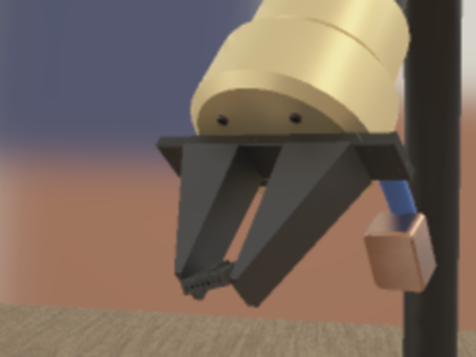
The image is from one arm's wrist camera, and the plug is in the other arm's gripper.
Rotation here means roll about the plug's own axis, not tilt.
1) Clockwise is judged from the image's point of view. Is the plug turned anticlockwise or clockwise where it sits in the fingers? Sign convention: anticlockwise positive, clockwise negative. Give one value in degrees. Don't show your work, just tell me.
15
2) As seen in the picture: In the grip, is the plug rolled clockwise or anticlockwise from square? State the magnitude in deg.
15° anticlockwise
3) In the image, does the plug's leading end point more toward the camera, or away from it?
toward
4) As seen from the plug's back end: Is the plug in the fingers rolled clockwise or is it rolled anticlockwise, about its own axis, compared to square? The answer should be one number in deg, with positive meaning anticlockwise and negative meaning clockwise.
-15
